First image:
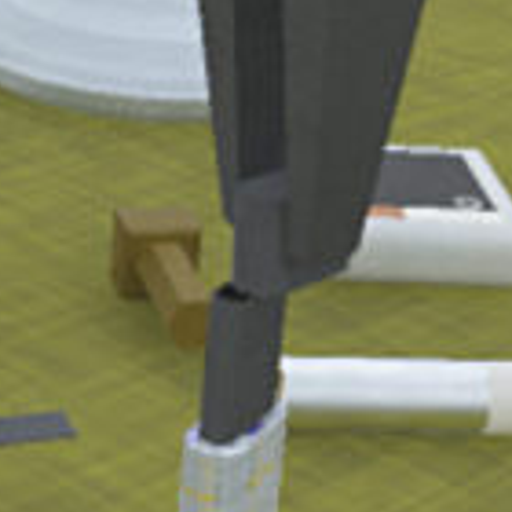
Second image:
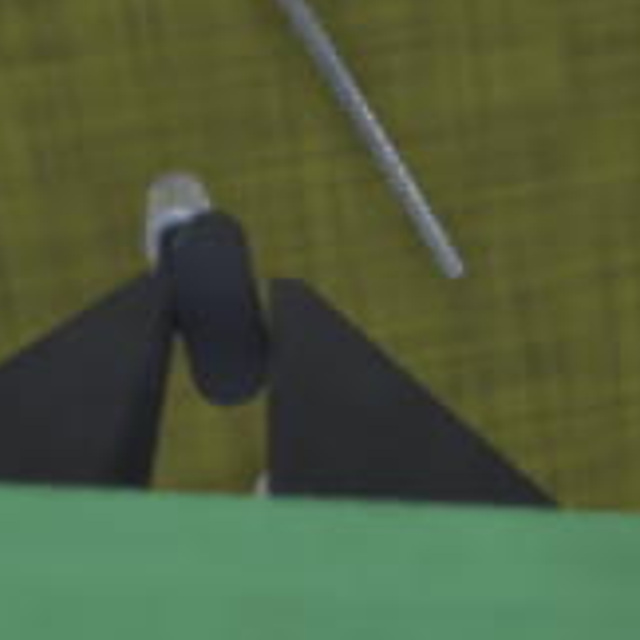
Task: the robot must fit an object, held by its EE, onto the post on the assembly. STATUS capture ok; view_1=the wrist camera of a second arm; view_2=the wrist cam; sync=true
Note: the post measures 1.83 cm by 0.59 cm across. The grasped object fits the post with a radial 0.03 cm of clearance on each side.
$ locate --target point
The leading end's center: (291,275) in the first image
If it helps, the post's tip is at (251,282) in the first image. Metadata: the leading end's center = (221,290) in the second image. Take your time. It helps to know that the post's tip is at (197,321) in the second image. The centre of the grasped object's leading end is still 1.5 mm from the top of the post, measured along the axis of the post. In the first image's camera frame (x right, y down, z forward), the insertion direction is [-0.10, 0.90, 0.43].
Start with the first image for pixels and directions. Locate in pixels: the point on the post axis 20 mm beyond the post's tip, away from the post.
(264,154)
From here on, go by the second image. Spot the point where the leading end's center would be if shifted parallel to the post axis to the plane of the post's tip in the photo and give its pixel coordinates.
(221,287)
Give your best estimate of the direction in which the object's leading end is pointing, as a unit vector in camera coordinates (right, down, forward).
[-0.01, -0.24, 0.97]
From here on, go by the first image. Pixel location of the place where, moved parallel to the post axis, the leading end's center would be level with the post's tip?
(290,284)
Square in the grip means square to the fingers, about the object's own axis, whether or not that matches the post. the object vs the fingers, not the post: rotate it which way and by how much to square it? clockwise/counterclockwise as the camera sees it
clockwise, 14°
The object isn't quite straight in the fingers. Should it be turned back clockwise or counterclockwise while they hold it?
It should be turned back clockwise, 14 degrees.
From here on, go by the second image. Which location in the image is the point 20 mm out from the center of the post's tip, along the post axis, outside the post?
(200,370)
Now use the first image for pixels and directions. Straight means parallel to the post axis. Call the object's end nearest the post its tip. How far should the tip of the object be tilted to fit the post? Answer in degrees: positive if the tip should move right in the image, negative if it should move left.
-2°
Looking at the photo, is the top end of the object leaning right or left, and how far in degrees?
Left, 2°
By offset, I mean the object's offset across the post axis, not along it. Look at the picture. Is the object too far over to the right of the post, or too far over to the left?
right
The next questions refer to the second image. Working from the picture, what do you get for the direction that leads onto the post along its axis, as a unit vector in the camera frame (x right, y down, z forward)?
[-0.08, -0.24, 0.97]
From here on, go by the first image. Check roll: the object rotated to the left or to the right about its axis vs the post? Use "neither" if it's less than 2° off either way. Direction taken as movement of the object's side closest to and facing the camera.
Left
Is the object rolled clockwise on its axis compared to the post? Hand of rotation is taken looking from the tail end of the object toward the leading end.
Yes
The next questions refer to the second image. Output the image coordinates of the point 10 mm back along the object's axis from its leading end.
(219,311)
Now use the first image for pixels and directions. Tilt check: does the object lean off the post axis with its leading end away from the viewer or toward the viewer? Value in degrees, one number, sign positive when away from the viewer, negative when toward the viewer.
-3
